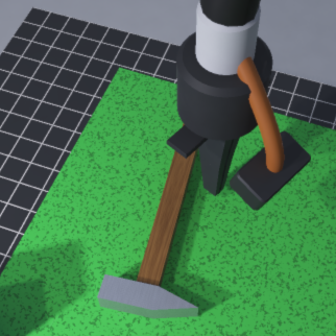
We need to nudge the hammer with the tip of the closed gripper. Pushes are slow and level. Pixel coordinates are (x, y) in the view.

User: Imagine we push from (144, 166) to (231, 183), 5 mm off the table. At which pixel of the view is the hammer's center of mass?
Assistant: (145, 282)

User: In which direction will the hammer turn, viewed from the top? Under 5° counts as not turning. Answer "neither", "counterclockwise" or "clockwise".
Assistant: clockwise
